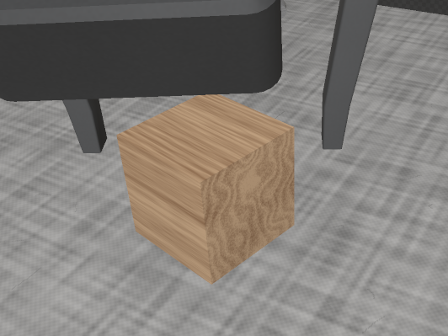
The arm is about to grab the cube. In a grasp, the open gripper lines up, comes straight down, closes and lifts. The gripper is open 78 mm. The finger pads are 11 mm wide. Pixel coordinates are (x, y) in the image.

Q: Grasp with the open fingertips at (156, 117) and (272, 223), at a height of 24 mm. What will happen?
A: It's held firmly, and lifts cleanly.
